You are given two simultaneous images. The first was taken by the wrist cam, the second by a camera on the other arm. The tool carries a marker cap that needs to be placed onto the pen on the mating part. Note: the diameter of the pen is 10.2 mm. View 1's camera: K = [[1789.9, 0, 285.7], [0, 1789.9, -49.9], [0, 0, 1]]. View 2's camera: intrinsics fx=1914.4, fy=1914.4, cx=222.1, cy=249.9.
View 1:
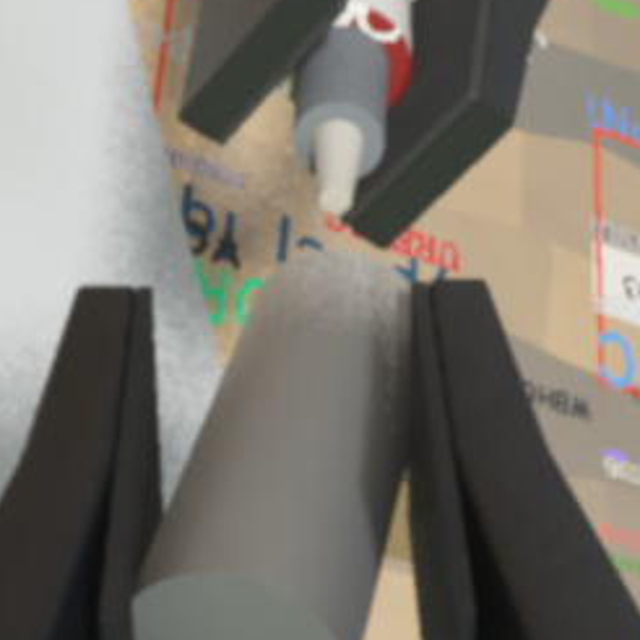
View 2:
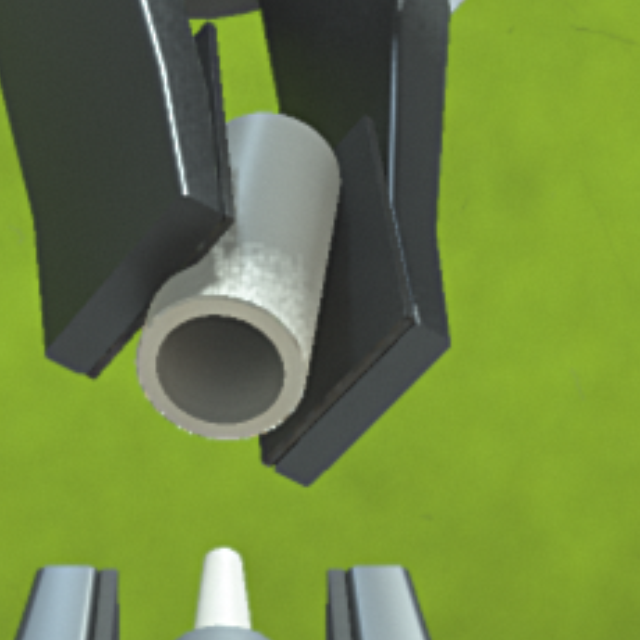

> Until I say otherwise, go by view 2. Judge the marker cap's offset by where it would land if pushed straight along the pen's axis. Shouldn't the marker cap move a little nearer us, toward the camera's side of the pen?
No
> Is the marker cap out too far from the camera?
No
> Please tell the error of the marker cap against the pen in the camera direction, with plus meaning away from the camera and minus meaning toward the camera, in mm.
-2 mm
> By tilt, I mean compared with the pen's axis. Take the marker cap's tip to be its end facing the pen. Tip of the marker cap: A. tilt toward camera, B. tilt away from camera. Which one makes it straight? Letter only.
B
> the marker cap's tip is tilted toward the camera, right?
yes
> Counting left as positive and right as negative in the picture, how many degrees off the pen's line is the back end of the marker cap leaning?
-8°
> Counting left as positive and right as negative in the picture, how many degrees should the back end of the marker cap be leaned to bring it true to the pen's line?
8°
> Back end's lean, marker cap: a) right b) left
a
